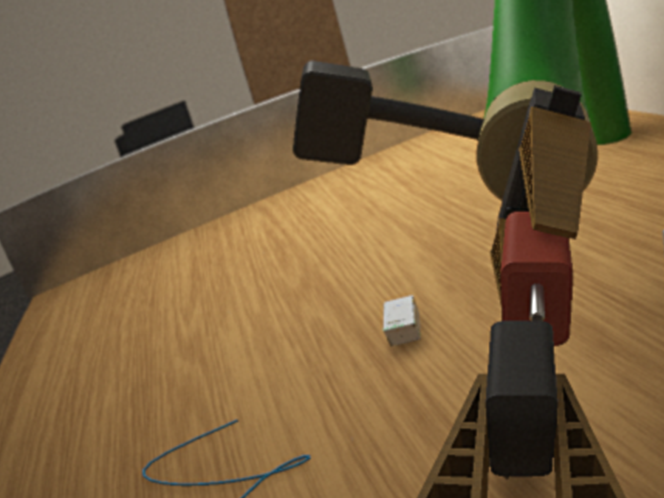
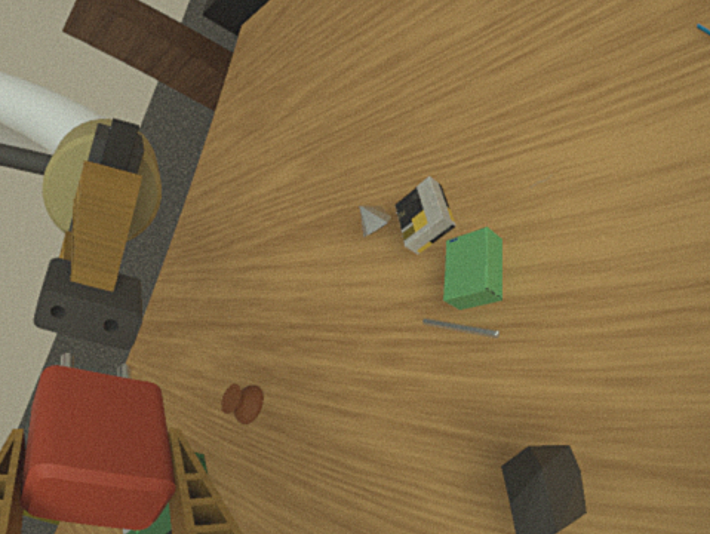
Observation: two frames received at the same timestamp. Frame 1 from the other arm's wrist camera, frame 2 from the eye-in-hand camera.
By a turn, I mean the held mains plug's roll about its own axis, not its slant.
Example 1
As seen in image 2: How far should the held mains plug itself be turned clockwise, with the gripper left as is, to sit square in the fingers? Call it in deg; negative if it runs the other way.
-15
